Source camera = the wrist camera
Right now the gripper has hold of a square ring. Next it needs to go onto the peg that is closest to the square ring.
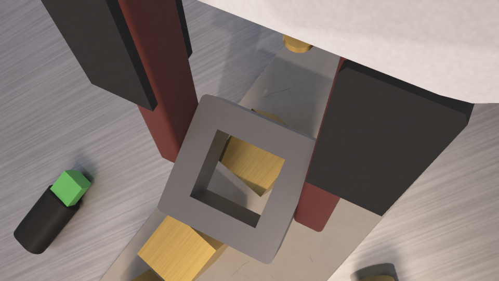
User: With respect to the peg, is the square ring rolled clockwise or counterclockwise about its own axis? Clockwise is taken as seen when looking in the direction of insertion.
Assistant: counterclockwise
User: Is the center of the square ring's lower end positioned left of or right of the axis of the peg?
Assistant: left
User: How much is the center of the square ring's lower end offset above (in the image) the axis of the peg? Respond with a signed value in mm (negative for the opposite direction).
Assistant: -8
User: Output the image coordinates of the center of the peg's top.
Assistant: (256, 152)
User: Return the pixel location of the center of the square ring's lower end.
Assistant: (248, 173)
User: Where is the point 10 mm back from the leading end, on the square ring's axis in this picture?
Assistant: (242, 175)
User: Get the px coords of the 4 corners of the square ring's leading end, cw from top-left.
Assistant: (218, 96), (326, 142), (278, 251), (176, 200)
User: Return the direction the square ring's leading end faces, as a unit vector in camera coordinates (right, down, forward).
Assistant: [0.22, -0.03, 0.98]
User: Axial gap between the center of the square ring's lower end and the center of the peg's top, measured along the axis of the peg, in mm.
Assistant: Unclear from nearly end-on: about 0 to 14 mm. A look from the side would settle it.
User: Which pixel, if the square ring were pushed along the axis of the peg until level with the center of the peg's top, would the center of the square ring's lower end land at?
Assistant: (253, 171)
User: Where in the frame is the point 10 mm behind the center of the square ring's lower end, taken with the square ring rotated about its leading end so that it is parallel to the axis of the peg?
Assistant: (242, 175)
